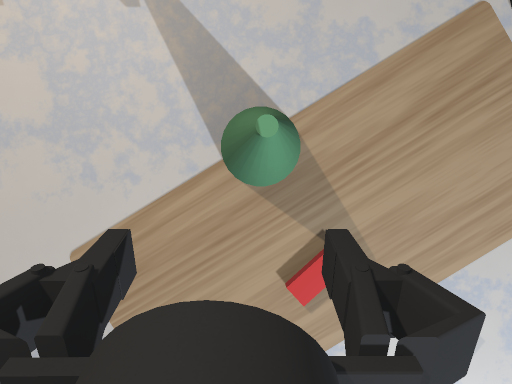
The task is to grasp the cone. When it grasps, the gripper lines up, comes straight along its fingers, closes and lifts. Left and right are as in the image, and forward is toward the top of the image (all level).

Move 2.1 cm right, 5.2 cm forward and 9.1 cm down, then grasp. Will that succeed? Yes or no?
Yes
